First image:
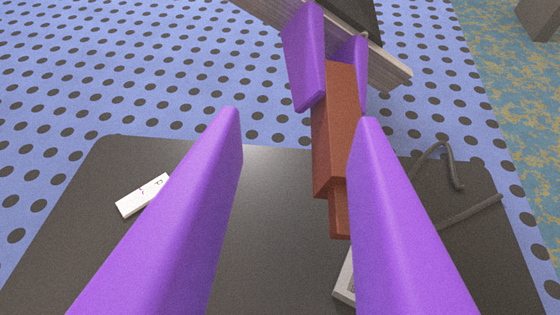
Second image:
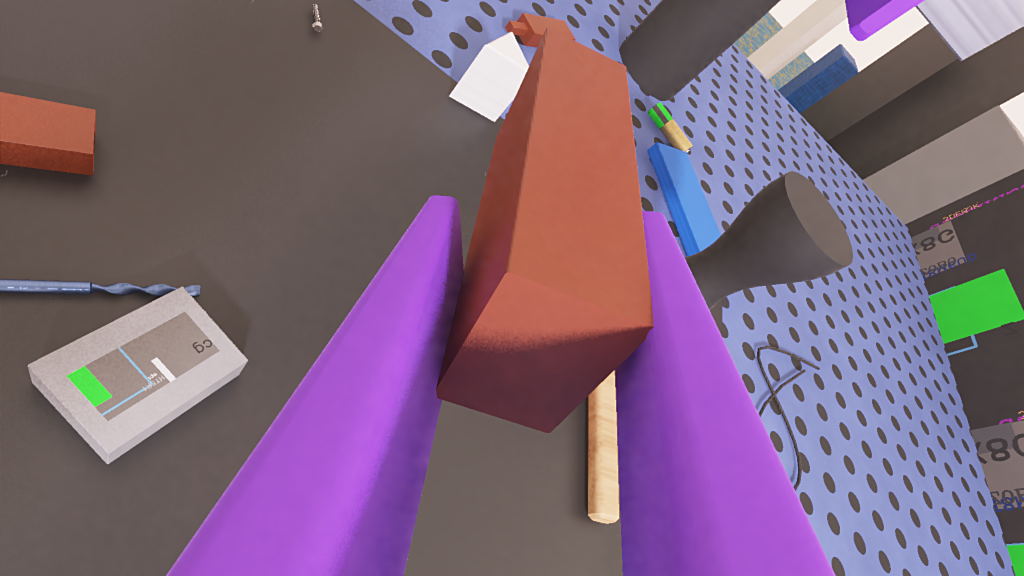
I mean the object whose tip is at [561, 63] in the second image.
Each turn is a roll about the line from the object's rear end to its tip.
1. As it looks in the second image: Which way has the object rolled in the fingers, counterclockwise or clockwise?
Clockwise
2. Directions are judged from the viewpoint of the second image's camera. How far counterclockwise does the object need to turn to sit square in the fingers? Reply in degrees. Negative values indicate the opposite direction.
22
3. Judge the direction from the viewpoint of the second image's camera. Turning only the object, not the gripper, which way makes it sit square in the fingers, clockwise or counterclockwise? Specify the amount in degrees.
Counterclockwise, 22°
